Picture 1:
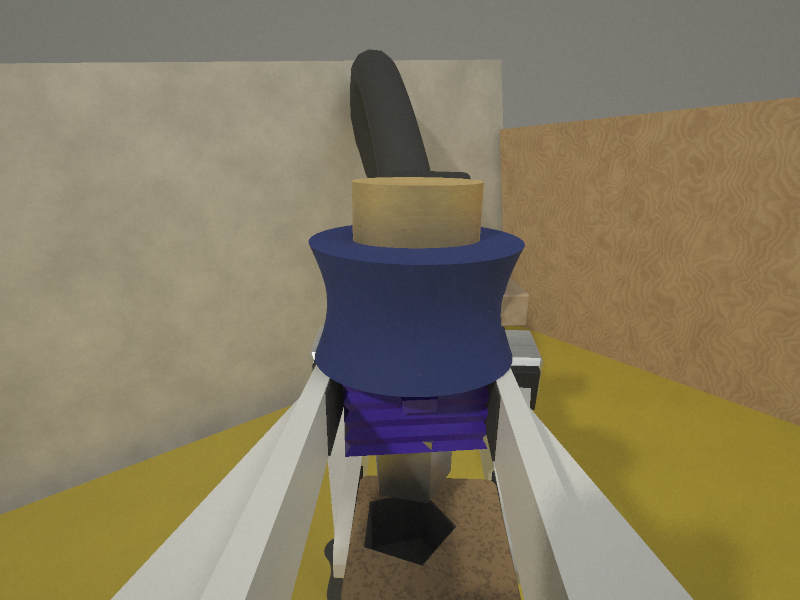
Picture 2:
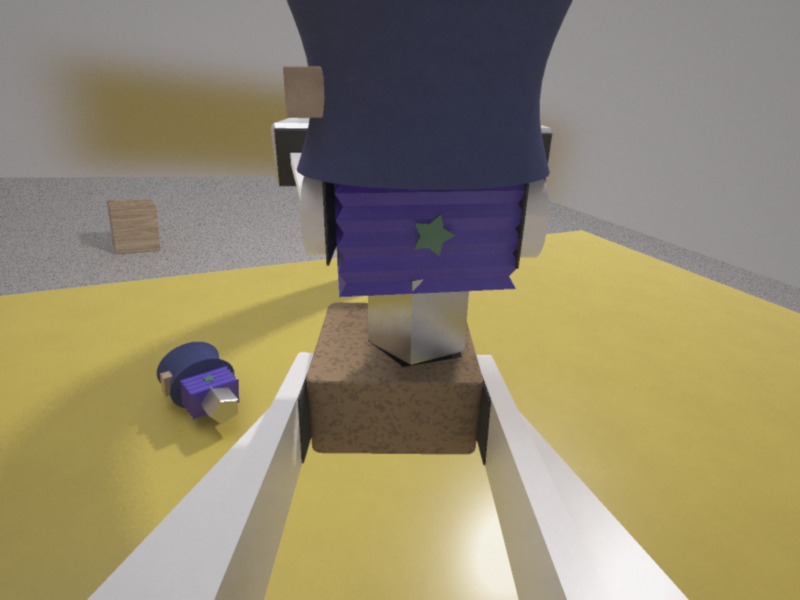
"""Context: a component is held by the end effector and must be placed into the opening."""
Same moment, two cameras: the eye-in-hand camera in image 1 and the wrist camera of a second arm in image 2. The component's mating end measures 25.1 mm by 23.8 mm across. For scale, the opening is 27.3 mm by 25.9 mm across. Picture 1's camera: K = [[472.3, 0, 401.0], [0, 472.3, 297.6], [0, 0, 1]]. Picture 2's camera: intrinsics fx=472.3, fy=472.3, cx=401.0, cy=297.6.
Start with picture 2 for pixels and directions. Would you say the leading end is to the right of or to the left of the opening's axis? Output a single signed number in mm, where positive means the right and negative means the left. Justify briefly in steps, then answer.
Leading end at [417, 339], opening at [417, 341]
Gap along the axis ≈ 7.5 mm
Pushed straight in, it lands at [417, 363]
Its miss has a component of 0.1 px to the left
Scale that way ≈ 3.51 px/mm
Offset = 0.1 / 3.51 = 0.0 mm
Final answer: 0.0
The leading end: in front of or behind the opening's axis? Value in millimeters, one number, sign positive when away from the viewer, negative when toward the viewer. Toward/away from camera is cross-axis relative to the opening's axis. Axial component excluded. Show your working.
Picture 2: leading end at [417, 339], opening at [417, 341]
Picture 1: leading end at [410, 476], opening at [406, 524]
Let g be the gap along the axis, d the offset away from picture 2's camera, and s the offset to the right in picture 2
s ≈ 0.0 mm
In picture 2 it looks 0.4 mm out along the axis: 0.87 g + 0.5 d = 0.4
In picture 1 it looks 14.0 mm out along the axis: 0.71 g - 0.71 d + 0.04 s = 14.0
Solving: g = 7.5 mm, d = -12.2 mm
Final answer: -12.2
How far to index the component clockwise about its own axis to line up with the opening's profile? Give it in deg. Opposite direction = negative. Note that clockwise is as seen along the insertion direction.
8
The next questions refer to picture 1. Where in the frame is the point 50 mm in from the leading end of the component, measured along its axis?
[414, 334]
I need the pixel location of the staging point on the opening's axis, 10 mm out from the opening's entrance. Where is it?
[407, 498]
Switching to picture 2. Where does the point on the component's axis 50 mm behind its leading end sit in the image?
[424, 143]
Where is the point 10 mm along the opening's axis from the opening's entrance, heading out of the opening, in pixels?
[419, 310]
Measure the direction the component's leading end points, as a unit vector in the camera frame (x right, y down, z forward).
[-0.01, 0.91, 0.41]
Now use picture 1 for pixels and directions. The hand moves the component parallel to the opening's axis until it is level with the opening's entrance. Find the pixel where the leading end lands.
[409, 495]
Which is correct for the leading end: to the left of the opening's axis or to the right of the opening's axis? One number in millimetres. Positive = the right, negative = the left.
0.7
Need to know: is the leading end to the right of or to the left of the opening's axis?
right
